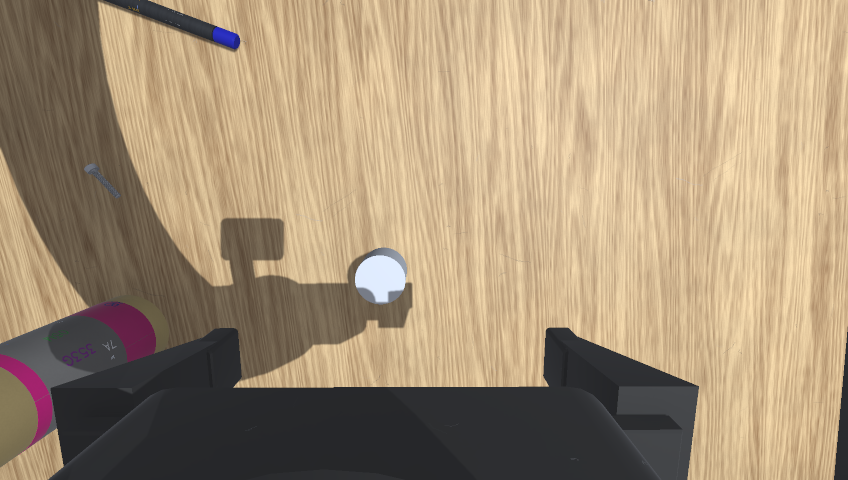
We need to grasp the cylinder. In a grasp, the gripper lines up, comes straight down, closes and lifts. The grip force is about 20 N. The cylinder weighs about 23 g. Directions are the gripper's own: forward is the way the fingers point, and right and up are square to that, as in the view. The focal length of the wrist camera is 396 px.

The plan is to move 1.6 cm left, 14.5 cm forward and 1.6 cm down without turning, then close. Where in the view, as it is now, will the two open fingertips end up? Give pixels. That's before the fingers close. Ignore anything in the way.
(311, 282) and (457, 282)

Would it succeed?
Yes
